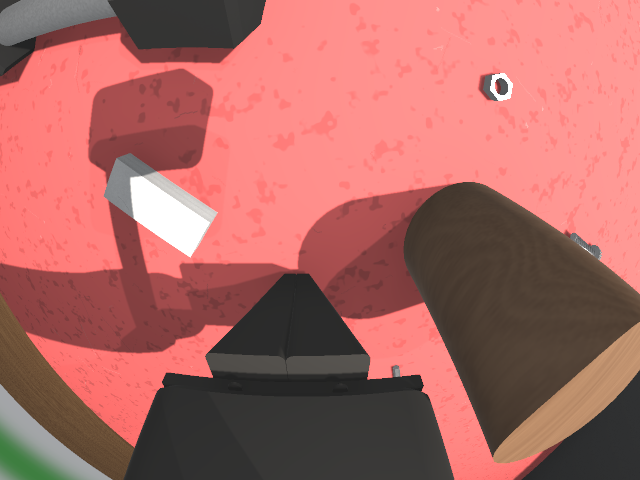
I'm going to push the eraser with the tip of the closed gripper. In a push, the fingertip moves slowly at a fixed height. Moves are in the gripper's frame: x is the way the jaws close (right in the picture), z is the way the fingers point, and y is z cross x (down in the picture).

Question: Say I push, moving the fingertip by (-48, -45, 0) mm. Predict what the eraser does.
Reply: It slides, and turns counterclockwise by about 15° (seen from above).

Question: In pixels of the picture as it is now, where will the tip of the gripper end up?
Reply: (195, 208)

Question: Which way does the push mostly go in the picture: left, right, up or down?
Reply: left

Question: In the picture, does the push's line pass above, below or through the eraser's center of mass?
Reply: Above it

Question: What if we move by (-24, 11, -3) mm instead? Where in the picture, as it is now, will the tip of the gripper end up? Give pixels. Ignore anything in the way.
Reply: (254, 304)
